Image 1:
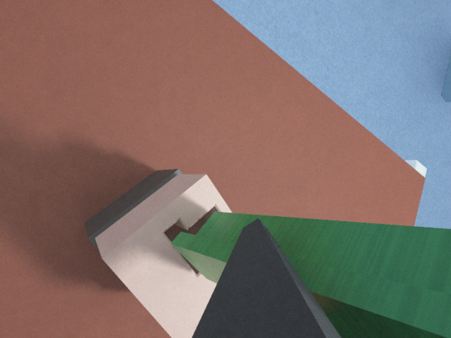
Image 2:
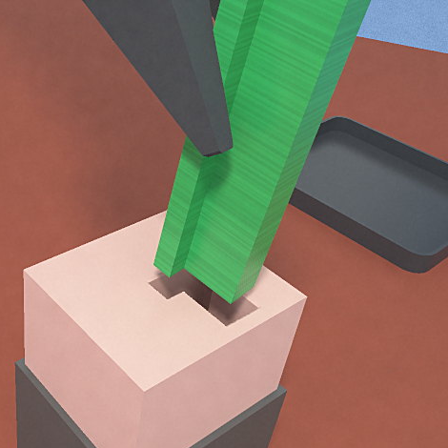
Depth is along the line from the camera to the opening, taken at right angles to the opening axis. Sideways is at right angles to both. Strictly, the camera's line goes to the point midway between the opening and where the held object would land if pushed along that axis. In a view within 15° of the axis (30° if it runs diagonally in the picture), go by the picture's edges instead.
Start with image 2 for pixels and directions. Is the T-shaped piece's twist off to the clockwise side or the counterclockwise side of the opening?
counterclockwise
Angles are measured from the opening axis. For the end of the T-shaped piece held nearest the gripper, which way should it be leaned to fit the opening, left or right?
left
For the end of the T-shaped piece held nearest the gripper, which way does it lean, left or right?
right
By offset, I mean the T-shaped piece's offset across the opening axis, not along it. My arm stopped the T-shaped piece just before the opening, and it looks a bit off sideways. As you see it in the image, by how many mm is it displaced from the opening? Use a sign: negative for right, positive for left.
+1.5 mm
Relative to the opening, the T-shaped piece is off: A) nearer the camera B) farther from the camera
B
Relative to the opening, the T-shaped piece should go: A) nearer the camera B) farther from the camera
A
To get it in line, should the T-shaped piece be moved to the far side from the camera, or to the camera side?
To the camera side, 1.1 mm.
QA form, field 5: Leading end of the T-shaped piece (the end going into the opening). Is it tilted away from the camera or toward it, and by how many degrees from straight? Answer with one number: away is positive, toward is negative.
4°
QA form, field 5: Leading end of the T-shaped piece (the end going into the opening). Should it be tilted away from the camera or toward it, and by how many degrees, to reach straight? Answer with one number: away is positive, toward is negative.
-4°
